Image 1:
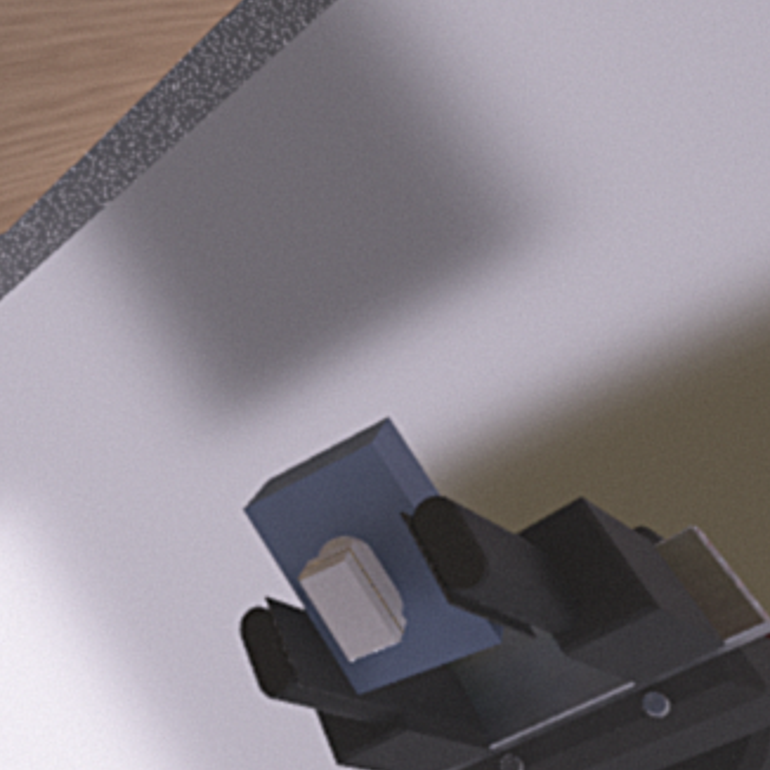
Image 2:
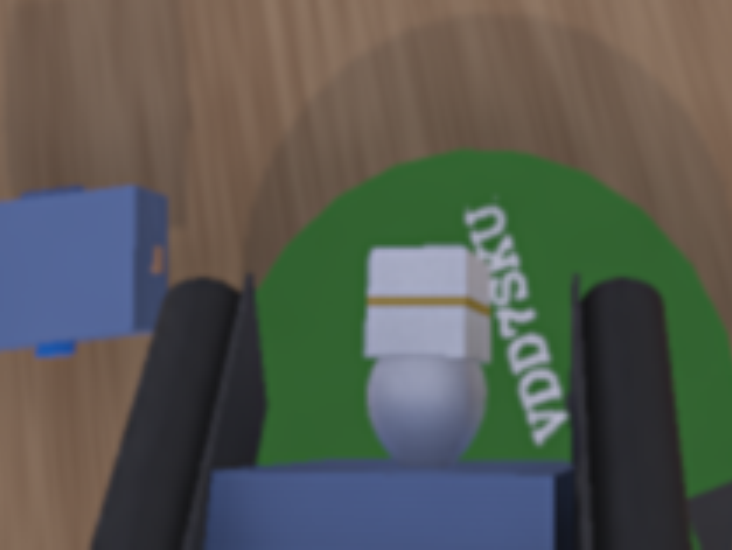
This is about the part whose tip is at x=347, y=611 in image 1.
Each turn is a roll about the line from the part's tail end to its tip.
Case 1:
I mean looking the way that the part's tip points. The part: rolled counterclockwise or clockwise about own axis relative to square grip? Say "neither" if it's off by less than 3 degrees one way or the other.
counterclockwise

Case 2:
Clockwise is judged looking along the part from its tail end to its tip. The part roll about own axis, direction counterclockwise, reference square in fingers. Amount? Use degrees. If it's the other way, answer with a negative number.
7.2

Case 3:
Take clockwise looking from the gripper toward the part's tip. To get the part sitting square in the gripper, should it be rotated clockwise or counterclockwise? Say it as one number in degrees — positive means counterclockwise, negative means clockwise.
-7.2
